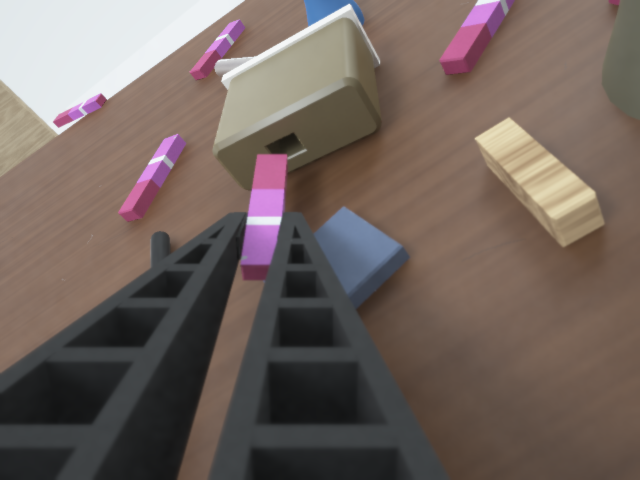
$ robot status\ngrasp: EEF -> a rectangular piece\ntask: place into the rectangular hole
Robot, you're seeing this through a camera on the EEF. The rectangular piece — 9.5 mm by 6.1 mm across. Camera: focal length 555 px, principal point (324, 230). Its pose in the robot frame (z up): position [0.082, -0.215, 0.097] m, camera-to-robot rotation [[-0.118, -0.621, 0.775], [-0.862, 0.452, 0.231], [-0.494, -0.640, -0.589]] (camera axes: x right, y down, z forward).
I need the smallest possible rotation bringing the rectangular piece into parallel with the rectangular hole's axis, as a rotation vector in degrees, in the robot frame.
[0, 0, 0]
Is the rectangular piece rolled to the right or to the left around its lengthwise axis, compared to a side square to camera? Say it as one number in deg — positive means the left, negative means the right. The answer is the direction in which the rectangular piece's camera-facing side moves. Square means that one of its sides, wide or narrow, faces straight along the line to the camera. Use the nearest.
9
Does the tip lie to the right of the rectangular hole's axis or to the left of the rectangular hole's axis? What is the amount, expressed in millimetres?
3.7 mm left
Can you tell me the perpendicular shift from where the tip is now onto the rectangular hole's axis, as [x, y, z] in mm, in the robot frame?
[-0.4, -3.0, -2.2]
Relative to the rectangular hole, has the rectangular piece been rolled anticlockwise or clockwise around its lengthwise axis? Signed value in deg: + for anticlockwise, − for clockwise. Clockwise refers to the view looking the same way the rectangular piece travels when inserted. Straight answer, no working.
-30
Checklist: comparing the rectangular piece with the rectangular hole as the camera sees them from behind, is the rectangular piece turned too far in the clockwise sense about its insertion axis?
Yes
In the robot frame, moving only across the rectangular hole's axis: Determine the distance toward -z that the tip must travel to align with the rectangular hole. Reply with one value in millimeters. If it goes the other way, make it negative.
2.2
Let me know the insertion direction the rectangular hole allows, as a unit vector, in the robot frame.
[0.99, -0.14, 0.00]
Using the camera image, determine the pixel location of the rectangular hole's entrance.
(285, 148)
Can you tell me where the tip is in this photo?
(273, 161)
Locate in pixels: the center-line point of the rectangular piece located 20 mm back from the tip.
(268, 200)
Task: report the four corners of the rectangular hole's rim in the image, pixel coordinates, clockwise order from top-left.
(266, 147), (293, 133), (305, 149), (278, 162)
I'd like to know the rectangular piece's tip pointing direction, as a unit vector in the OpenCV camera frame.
[0.00, -0.68, 0.74]
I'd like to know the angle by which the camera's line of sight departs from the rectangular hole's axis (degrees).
34
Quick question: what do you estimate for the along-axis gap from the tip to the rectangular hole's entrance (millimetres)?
7.9
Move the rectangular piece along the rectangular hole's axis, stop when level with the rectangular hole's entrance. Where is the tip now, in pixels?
(274, 147)
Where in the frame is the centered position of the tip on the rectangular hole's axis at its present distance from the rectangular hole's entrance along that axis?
(284, 162)
